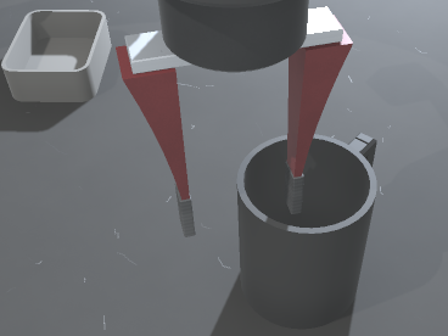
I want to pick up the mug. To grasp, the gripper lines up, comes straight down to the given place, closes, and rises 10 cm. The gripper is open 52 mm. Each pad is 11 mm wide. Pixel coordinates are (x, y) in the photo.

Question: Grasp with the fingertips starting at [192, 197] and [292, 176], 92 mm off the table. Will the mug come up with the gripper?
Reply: No
